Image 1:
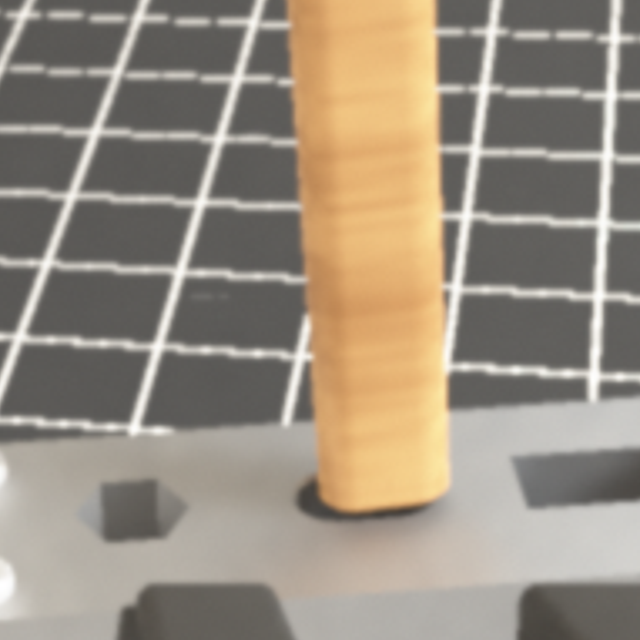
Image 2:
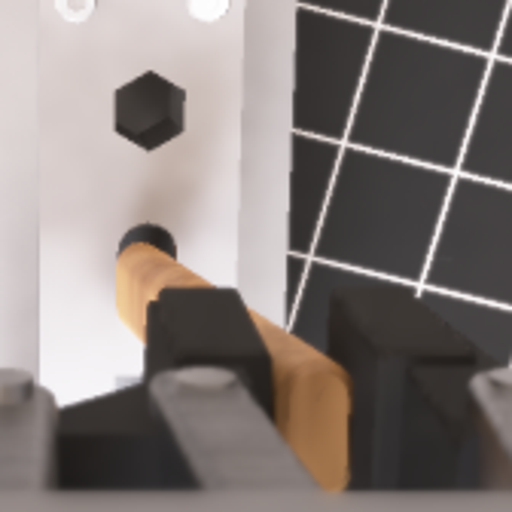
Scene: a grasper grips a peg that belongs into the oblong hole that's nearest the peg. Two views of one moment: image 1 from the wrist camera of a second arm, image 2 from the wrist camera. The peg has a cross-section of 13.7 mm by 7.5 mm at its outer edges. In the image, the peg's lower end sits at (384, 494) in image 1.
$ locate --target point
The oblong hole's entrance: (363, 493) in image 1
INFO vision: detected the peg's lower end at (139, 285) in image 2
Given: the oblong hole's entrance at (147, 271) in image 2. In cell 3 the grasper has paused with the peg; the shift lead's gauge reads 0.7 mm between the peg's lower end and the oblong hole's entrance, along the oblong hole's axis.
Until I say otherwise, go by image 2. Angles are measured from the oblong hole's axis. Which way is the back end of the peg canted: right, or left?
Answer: It's canted right.
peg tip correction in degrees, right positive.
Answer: 5
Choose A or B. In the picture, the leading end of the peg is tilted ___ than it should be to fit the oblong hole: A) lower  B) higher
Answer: A
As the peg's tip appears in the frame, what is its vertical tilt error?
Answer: Tip tilted down
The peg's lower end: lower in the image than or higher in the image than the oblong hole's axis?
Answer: Lower
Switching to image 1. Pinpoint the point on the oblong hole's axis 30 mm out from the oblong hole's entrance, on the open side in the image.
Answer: (371, 250)
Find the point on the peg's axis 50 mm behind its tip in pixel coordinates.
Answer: (362, 47)
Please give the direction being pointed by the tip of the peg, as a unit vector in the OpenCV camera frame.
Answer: [0.12, 0.81, 0.57]
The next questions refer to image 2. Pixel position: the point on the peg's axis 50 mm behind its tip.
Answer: (208, 343)
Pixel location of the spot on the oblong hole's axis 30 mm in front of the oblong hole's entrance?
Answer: (164, 314)
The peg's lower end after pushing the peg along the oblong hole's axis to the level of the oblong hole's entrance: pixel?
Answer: (138, 284)
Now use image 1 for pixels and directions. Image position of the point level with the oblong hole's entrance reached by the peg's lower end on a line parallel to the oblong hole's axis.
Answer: (384, 499)
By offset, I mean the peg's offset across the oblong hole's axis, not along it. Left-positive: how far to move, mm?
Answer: 2 mm
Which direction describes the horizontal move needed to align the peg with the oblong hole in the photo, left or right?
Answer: Left
